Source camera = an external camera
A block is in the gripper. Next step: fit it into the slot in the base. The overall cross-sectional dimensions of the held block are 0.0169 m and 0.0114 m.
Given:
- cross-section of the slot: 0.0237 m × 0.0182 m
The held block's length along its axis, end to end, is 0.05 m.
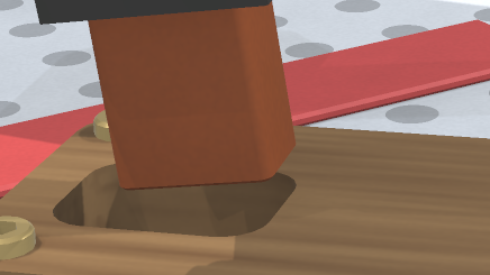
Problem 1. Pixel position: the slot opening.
(175, 197)

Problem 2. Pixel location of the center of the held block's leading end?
(209, 167)

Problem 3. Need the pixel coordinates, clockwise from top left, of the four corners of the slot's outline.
(37, 222), (104, 158), (307, 173), (254, 240)

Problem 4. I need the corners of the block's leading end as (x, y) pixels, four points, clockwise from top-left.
(151, 153), (299, 143), (271, 182), (116, 192)

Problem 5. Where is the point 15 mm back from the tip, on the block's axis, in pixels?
(184, 32)

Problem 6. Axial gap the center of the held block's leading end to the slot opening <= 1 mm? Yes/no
No

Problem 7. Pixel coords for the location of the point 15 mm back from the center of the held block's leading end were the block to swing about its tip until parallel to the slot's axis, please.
(201, 32)

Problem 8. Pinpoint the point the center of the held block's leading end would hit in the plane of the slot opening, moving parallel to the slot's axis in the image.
(211, 200)

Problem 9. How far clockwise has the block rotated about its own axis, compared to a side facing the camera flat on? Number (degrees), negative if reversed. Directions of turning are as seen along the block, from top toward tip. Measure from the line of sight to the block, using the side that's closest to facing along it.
+20

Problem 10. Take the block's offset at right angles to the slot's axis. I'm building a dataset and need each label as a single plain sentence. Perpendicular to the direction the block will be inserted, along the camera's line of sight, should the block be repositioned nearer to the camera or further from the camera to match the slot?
It should be repositioned further from the camera.

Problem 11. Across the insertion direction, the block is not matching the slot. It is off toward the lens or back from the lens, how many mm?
Toward the lens, 1.5 mm.

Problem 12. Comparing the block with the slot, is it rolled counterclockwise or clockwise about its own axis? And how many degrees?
Counterclockwise, 3°

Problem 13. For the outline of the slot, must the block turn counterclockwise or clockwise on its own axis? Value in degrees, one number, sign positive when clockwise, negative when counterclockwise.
+3

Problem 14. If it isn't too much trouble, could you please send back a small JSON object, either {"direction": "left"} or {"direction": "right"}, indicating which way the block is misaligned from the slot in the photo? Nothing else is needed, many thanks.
{"direction": "right"}

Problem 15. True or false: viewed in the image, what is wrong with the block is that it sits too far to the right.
True

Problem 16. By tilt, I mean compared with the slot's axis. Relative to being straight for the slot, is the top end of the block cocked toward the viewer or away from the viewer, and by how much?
Away from the viewer, 3°

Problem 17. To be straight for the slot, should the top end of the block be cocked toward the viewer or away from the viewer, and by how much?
Toward the viewer, 3°

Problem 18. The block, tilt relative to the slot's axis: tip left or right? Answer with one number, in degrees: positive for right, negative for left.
+6
